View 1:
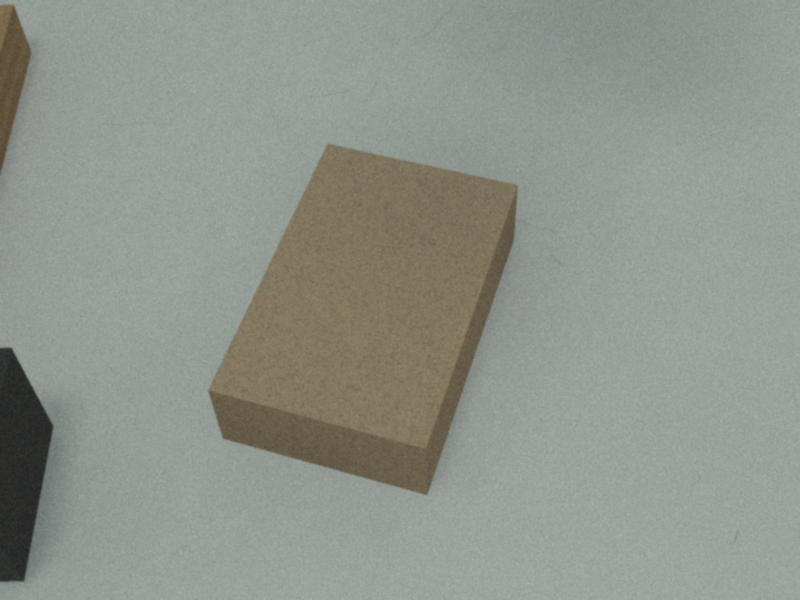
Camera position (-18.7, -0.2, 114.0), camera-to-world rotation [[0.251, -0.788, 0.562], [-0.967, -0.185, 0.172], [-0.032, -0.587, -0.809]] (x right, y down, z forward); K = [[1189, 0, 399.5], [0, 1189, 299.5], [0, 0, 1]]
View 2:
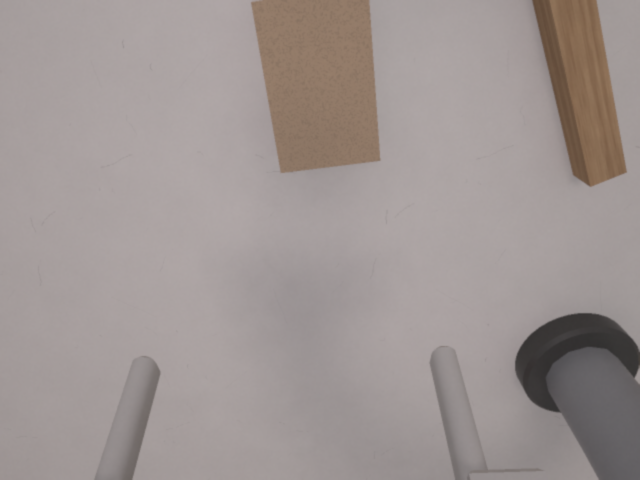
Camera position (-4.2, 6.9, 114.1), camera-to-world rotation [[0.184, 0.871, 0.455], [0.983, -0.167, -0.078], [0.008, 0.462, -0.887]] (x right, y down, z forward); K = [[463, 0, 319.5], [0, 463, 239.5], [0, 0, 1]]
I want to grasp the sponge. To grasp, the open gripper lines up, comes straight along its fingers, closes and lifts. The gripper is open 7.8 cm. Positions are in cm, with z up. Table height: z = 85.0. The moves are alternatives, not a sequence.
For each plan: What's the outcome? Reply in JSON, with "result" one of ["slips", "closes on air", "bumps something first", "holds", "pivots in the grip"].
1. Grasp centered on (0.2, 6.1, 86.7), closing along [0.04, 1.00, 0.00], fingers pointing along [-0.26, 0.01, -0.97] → {"result": "holds"}
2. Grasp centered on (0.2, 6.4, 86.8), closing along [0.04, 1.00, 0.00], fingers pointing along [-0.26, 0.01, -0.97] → {"result": "holds"}
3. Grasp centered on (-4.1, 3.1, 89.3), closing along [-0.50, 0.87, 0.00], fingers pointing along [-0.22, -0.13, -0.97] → {"result": "closes on air"}
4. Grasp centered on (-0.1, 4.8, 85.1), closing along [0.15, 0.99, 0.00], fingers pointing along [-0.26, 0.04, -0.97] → {"result": "bumps something first"}
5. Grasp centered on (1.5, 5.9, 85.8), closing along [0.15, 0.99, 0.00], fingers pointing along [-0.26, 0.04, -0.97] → {"result": "holds"}
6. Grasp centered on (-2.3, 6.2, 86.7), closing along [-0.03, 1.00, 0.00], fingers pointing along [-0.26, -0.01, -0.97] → {"result": "holds"}
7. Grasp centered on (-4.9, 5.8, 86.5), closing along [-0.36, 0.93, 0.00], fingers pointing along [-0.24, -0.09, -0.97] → {"result": "slips"}
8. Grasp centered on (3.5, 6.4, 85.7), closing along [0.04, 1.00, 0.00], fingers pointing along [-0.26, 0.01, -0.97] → {"result": "holds"}
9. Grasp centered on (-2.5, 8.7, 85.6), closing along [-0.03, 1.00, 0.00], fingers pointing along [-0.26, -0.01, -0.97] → {"result": "bumps something first"}
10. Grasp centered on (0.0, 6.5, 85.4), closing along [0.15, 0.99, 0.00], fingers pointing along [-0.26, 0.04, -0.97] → {"result": "holds"}
